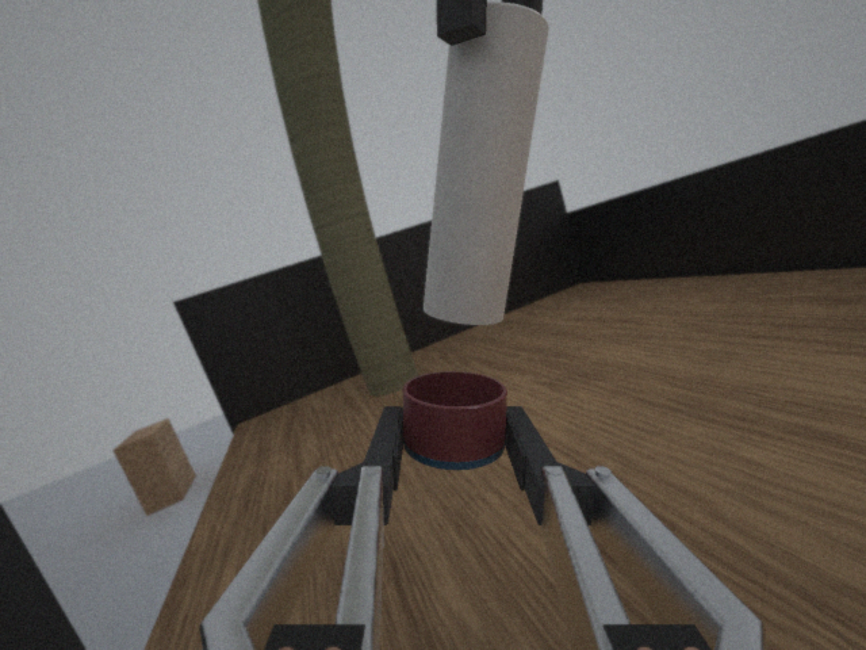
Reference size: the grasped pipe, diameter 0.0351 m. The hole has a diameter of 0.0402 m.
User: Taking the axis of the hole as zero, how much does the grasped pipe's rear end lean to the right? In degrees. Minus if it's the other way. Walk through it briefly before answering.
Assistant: Tip at (463, 312)
50 mm back along its center line: (478, 193)
If it were straight, that would be at (465, 193)
The difference has a component of 13.0 px to the right
At about 2.46 px/mm, that's 13.0 / 2.46 = 5.3 mm
Its rear end leans asin(5.3 / 50) = 6° that way, so its tip points to the left
Answer: 6
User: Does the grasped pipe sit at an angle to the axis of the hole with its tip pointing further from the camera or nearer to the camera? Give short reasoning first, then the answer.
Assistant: If it were straight, the grasped pipe would be seen about 80° from end-on
It's seen about 76° from end-on
Its rear end leans 80 - 76 = 4° nearer to the camera, so its tip points further from the camera
Answer: Further
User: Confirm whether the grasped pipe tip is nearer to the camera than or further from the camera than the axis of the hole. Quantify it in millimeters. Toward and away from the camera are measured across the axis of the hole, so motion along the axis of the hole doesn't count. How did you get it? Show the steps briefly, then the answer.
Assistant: Tip at (463, 312), hole at (454, 387)
Gap along the axis ≈ 28.9 mm
Pushed straight in, it lands at (461, 375)
Its miss has a component of 11.7 px further from the camera
Scale that way ≈ 0.78 px/mm
Offset = 11.7 / 0.78 = 15.0 mm
Answer: Further, 15.0 mm
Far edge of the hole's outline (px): (455, 372)
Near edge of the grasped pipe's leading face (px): (462, 323)
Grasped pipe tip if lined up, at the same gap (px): (455, 319)
